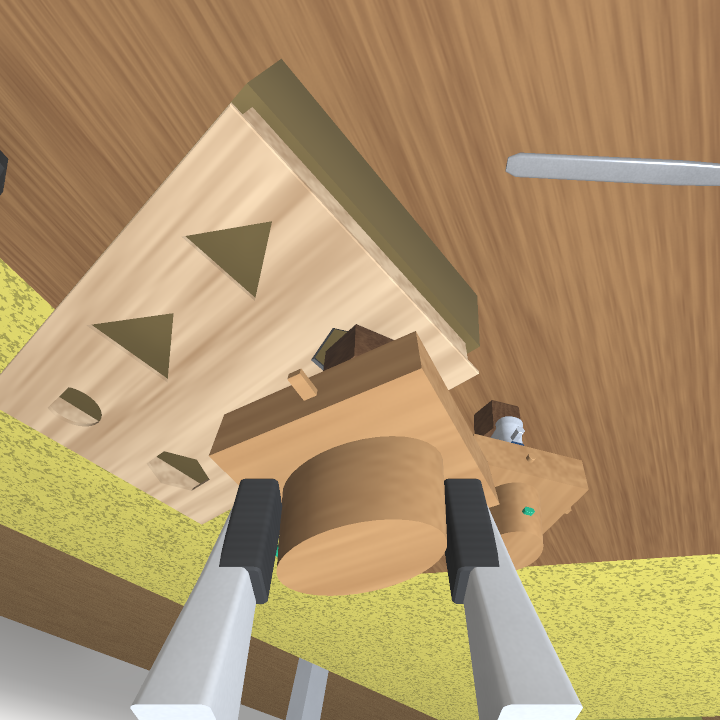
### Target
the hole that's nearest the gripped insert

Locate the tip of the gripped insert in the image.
[362, 353]

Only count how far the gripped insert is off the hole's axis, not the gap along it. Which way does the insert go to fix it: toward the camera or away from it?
Away from the camera, 5.2 mm.

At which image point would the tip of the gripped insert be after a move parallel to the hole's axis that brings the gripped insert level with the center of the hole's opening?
[363, 349]

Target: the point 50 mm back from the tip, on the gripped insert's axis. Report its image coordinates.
[360, 455]

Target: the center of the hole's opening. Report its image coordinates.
[350, 358]

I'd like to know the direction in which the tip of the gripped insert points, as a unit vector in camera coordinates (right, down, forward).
[0.00, -0.57, 0.82]

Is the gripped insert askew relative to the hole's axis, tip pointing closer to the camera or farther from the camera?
Farther

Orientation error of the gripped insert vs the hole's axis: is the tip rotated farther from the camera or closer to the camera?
Farther

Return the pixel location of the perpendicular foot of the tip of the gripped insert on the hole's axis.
[349, 362]

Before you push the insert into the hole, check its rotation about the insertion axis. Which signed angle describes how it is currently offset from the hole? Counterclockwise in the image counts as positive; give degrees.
-13°

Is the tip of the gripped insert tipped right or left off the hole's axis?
Left

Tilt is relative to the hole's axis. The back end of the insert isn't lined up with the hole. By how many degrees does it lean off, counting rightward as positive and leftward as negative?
+3°

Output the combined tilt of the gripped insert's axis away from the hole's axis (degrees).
5 deg
